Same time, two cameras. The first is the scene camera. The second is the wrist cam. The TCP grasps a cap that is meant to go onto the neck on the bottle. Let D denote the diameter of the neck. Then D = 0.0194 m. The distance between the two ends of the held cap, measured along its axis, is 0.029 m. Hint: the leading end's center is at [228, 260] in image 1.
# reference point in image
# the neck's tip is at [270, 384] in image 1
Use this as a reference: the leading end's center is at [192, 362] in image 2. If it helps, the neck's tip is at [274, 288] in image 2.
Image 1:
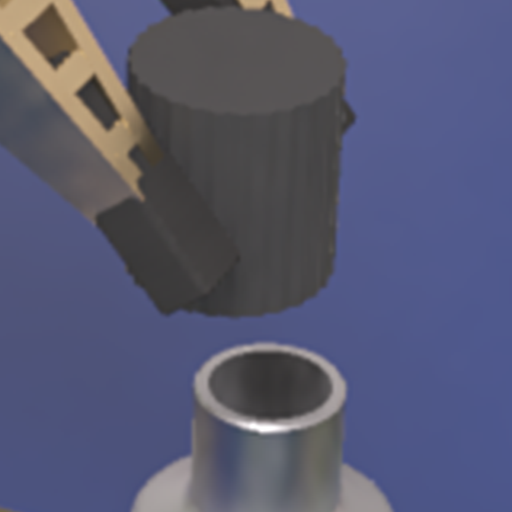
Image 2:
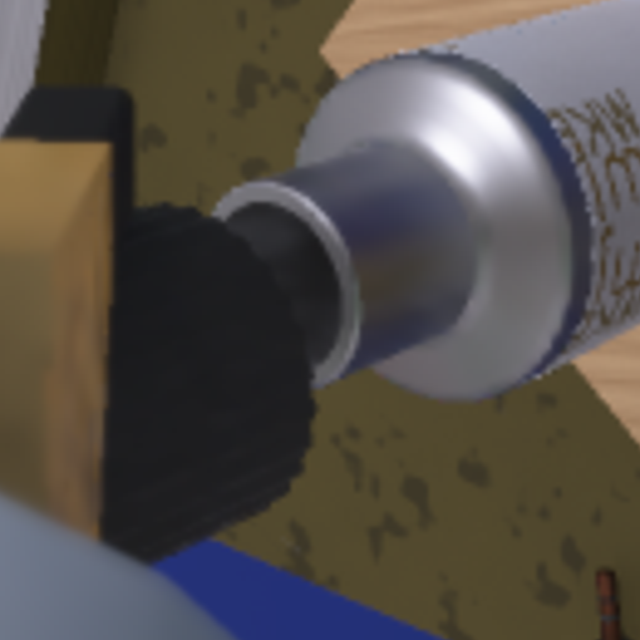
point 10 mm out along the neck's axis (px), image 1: [273, 318]
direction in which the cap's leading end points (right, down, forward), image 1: [-0.06, 0.82, 0.57]
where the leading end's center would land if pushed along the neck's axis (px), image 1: [224, 371]
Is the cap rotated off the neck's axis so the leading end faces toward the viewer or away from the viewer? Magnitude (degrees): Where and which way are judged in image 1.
0°
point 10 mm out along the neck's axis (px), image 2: [195, 318]
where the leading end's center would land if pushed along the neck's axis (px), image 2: [329, 308]
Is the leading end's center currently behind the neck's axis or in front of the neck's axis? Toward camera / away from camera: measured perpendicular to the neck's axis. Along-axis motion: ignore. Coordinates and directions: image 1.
behind
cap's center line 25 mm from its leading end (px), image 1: [236, 86]
